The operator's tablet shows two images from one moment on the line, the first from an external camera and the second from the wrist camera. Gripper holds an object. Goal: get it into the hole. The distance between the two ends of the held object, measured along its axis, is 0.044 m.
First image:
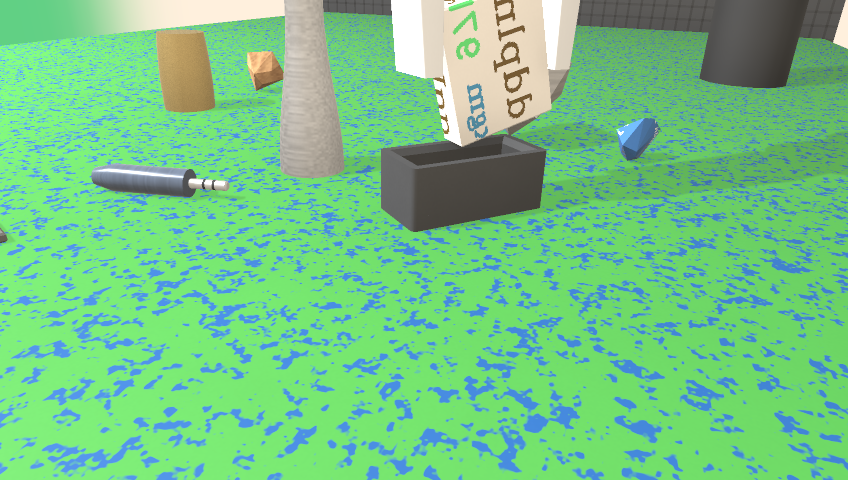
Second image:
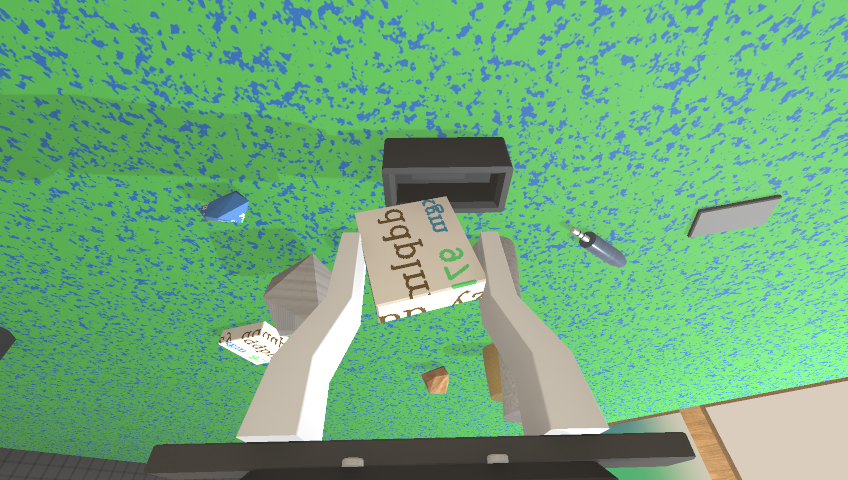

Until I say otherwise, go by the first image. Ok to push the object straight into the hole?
Not yet. Swing the object's rear end 12° right and 9° away from the camera, pivoting on its leading end. Shift the object 11.0 mm left and 16.6 mm toward the camera. Then push it straight in.

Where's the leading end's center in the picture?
[498, 125]

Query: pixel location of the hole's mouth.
[464, 149]

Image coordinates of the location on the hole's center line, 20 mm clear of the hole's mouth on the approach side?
[468, 88]

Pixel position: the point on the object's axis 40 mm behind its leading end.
[482, 6]

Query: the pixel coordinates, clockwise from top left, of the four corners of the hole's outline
[398, 150], [502, 137], [528, 148], [420, 163]

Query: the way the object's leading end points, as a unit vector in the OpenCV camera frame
[0.20, 0.83, 0.53]

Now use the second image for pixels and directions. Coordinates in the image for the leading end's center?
[401, 213]

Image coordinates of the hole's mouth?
[446, 191]

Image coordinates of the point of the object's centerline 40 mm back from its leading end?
[429, 291]

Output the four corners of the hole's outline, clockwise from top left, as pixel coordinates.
[394, 177], [500, 176], [494, 204], [396, 206]

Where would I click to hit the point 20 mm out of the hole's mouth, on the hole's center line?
[449, 227]

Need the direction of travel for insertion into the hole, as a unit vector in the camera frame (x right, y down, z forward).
[-0.02, -0.75, 0.66]

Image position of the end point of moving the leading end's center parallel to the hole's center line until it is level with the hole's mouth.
[402, 205]

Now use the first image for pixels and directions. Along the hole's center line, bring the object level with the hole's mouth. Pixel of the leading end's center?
[497, 138]
